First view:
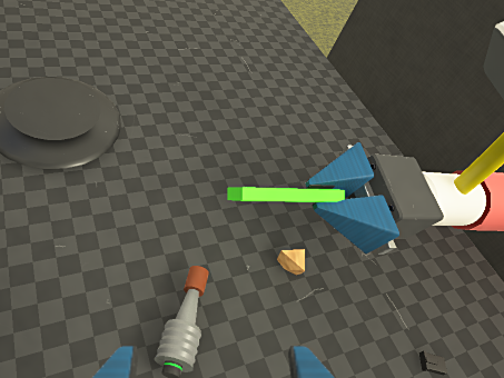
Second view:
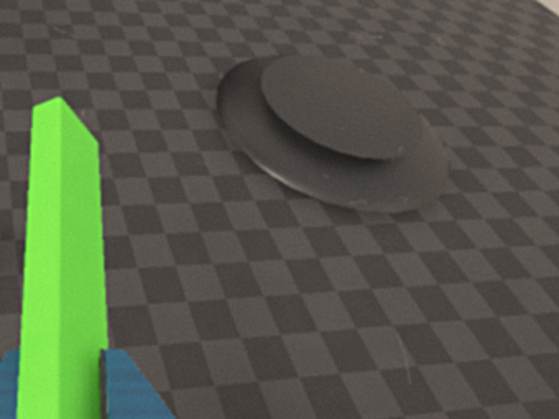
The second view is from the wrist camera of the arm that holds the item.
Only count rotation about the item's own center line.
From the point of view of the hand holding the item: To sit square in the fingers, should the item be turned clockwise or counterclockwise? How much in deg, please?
Clockwise, 29°
